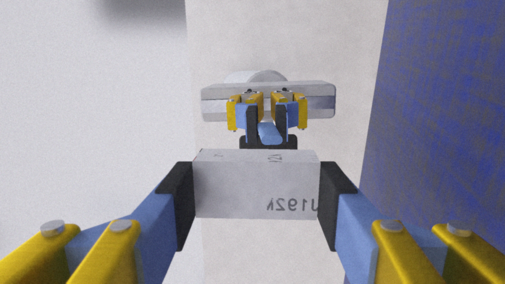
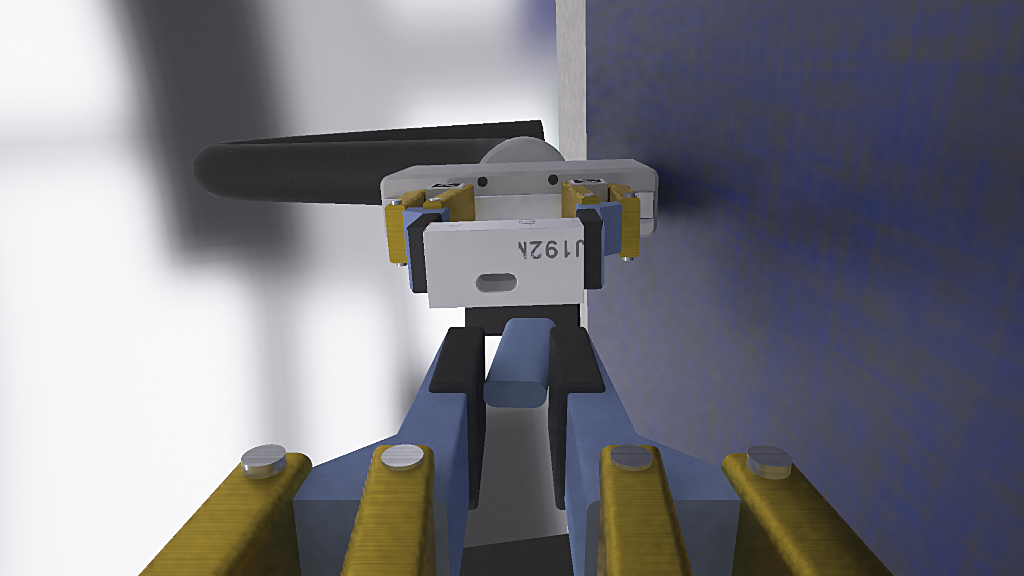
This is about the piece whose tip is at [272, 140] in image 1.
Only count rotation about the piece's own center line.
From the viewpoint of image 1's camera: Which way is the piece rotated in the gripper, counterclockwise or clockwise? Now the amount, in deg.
2 degrees clockwise
